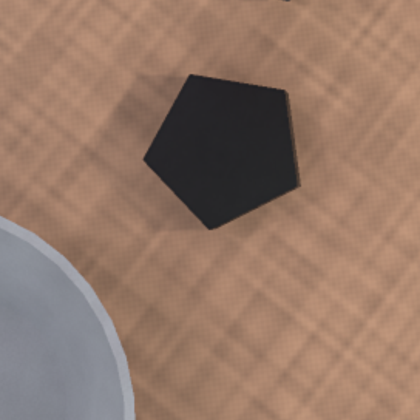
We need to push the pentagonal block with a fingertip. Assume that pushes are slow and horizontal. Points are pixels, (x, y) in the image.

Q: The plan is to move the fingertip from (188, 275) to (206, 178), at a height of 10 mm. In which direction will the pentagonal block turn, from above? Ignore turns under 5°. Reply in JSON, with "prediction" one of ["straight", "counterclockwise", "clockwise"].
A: {"prediction": "straight"}
